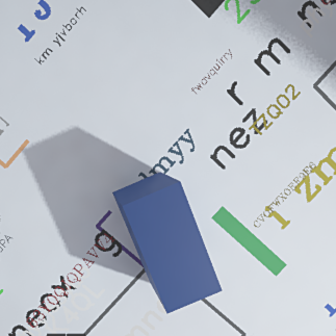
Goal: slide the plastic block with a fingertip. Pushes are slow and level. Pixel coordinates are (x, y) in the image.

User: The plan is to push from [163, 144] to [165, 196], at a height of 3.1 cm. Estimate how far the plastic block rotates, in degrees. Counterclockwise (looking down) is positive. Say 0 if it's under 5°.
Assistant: 0
